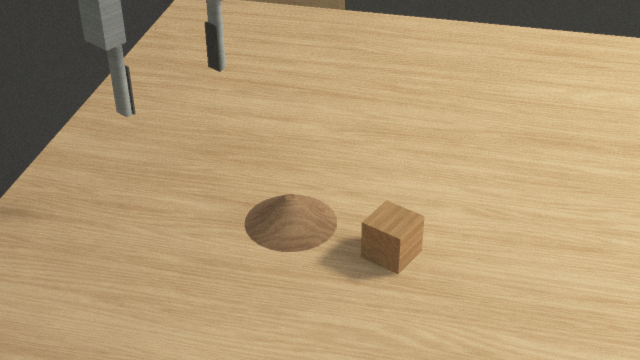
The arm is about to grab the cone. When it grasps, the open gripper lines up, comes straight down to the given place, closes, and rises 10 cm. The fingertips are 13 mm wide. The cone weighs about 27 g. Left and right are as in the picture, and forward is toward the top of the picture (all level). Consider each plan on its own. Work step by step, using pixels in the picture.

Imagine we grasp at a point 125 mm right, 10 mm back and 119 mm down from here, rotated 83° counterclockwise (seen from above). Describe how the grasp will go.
Open fingertips: (306, 201) and (375, 247)
Their height above the table: 8 mm
Way in: a finger hits the cube at (383, 218).
Answer: A finger hits the cube on the way in.

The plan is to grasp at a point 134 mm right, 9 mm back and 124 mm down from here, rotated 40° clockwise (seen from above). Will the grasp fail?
Open fingertips: (301, 232) and (400, 222)
Their height above the table: 3 mm
Way in: a finger hits the cone at (295, 213).
Answer: Yes

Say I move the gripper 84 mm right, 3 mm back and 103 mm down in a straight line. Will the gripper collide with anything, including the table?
Path of the gripper's tip: (173, 89) to (289, 202)
Height above the table: 127 mm to 24 mm
Nothing is in the way.
Answer: No.
